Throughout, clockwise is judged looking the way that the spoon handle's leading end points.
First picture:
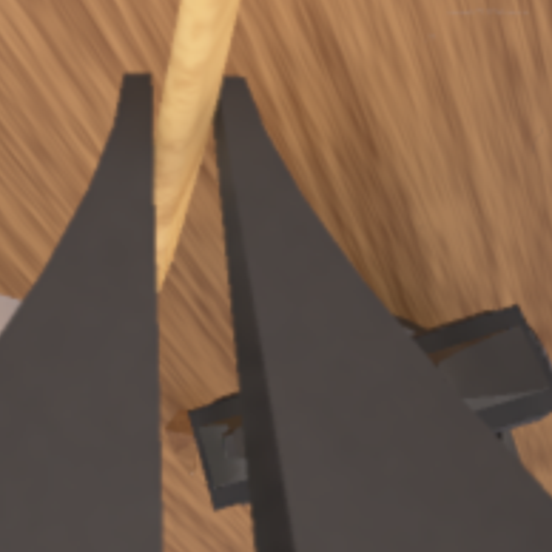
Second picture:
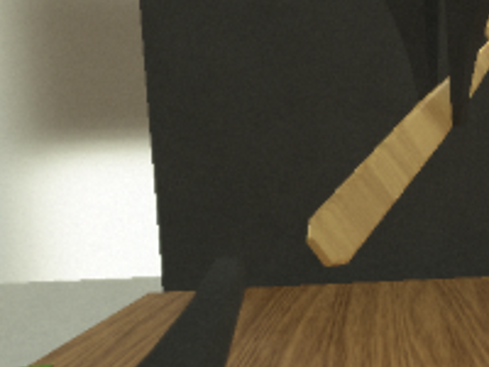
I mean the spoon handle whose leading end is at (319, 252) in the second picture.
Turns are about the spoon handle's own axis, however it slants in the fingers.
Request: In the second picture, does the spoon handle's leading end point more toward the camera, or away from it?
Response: Toward
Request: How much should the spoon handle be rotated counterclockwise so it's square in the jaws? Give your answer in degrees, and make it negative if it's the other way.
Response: +24
